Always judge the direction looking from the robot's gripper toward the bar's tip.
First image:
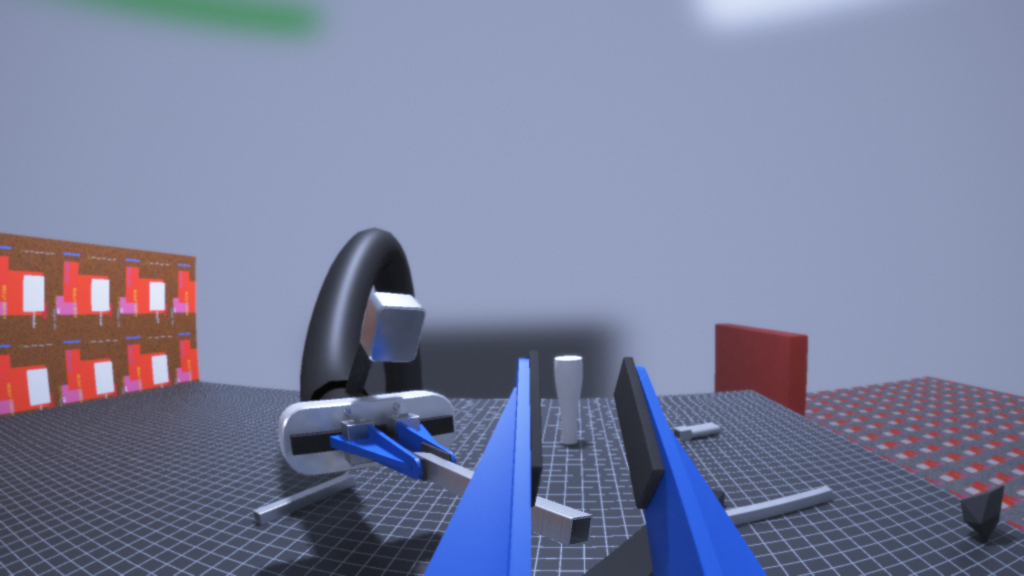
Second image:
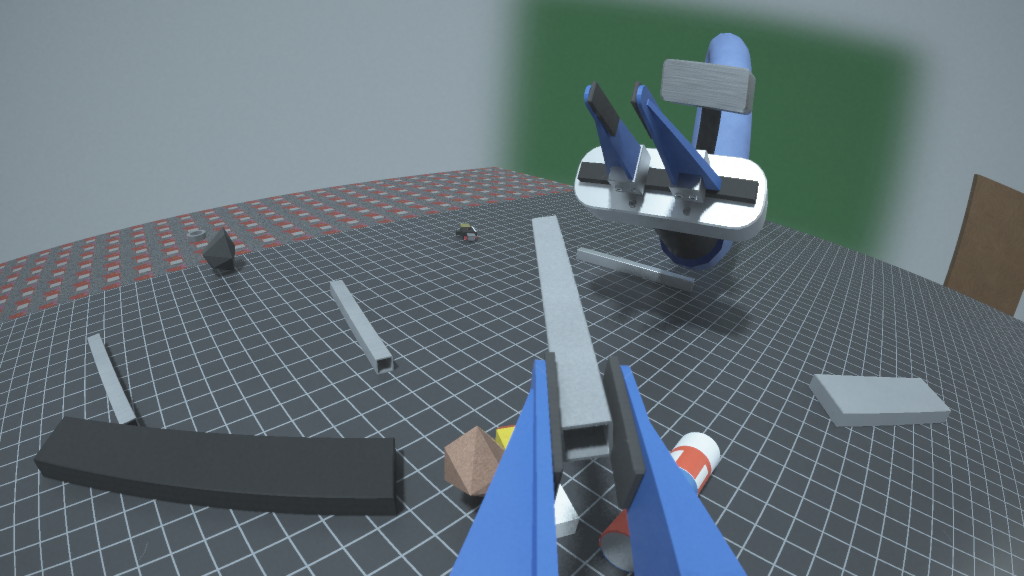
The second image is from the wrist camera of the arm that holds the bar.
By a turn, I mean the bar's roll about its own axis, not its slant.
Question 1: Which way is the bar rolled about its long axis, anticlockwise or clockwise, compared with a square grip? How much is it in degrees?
13° anticlockwise
